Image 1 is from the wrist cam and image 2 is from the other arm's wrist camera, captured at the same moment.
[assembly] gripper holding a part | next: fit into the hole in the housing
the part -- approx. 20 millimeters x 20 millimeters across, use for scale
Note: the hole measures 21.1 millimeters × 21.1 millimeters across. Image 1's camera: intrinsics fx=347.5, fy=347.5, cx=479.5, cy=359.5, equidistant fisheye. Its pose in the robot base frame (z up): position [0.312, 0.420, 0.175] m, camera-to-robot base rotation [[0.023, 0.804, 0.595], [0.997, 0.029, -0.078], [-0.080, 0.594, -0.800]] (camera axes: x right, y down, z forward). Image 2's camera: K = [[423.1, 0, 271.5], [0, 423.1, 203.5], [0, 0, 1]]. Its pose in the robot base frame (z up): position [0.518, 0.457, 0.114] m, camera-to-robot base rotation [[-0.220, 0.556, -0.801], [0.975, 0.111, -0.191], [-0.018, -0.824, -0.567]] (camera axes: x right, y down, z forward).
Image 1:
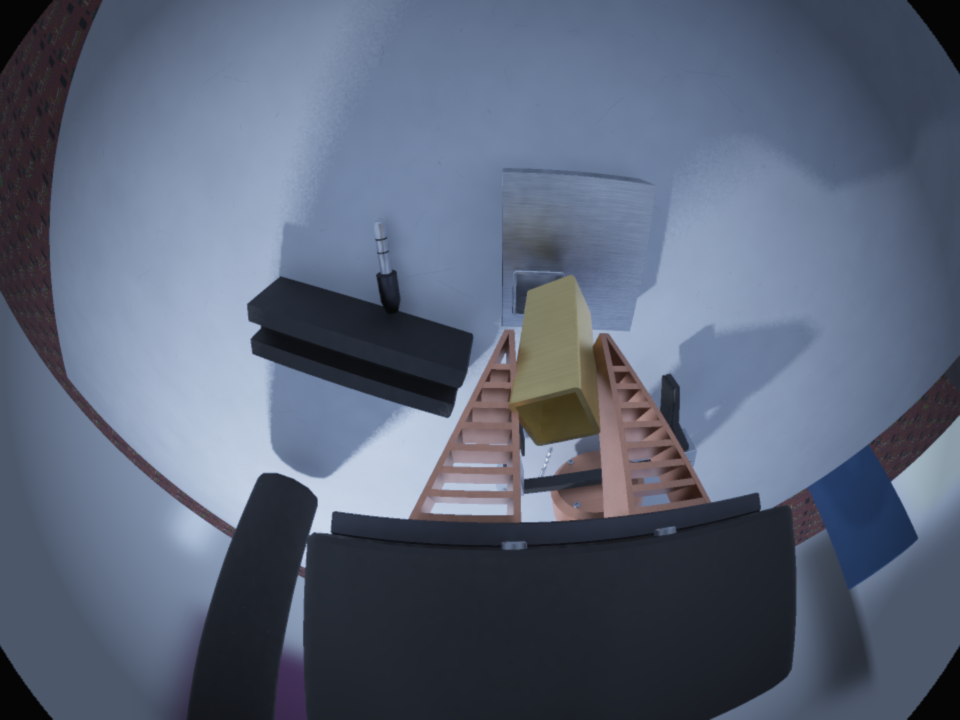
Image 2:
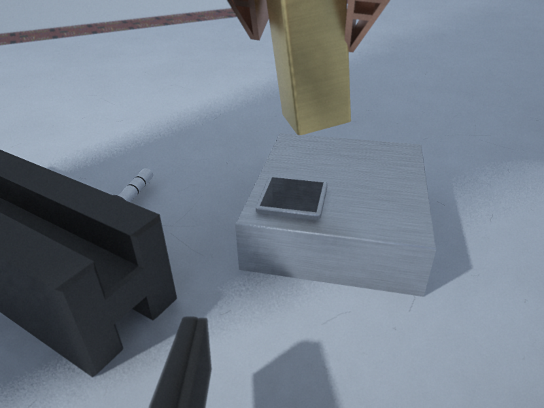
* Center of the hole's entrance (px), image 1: (538, 295)
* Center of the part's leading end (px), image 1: (559, 303)
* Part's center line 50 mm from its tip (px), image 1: (557, 395)
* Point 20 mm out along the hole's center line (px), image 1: (540, 315)
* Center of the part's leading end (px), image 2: (315, 117)
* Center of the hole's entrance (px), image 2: (292, 193)
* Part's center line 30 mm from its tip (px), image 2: (307, 32)
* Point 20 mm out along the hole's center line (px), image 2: (293, 146)
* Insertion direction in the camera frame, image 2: [0.02, 0.82, 0.57]
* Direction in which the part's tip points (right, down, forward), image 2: [0.14, 0.78, 0.61]
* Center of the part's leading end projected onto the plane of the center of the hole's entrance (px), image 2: (312, 181)
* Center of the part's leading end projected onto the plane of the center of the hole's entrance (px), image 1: (552, 276)
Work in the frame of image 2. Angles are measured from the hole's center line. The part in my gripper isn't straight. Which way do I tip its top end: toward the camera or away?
Away from the camera.
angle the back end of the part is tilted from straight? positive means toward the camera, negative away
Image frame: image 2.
+4°
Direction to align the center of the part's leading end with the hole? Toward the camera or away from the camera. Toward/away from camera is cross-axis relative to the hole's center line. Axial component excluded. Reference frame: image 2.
Toward
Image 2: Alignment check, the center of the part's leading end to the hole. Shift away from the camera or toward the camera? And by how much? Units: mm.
Toward, 8.9 mm
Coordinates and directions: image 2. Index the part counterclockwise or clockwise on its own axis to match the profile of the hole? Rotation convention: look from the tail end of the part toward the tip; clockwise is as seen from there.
Clockwise
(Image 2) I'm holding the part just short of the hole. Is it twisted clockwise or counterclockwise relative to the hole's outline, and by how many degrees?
Counterclockwise, 28 degrees.
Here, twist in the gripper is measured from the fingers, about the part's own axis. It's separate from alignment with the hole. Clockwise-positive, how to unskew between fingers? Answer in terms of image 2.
+32°
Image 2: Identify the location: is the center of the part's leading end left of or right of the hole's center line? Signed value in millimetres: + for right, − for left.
7.6
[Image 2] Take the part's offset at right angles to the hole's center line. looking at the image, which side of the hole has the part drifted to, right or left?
right
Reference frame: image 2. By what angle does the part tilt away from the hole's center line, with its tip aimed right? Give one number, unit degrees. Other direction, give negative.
7
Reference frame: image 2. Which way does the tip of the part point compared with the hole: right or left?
Right
